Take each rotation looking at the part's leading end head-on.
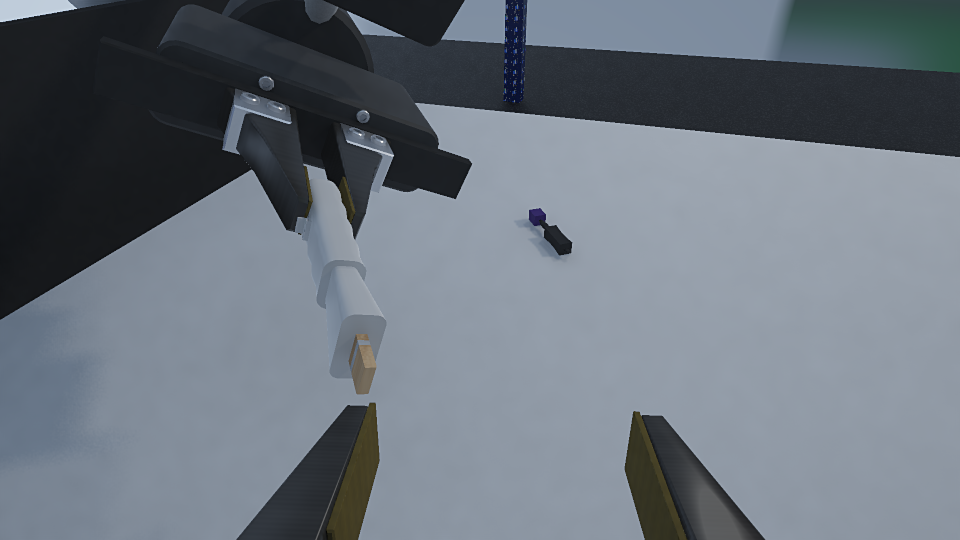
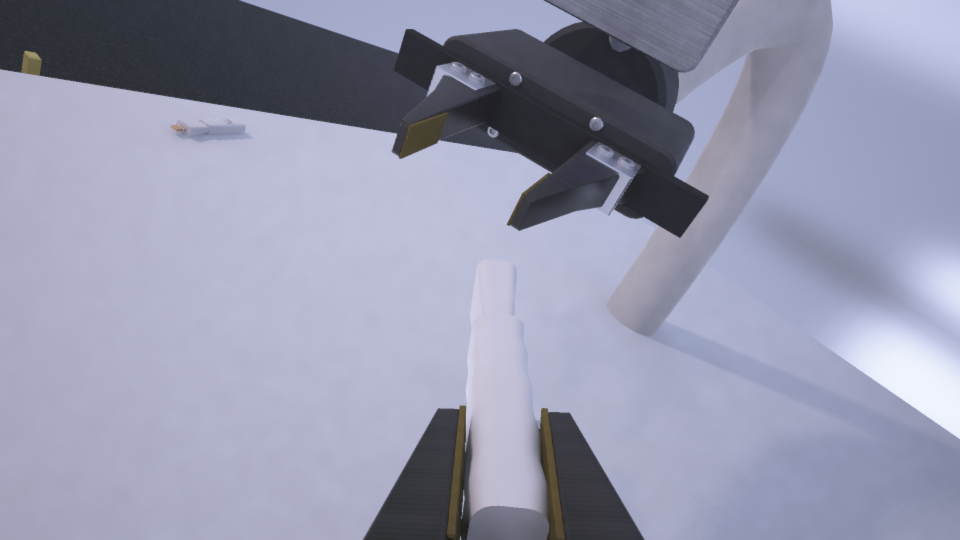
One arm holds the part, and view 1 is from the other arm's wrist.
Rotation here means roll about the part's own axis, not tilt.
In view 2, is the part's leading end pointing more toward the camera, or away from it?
away

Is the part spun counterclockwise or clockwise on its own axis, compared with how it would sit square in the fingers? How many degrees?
counterclockwise, 6.8°
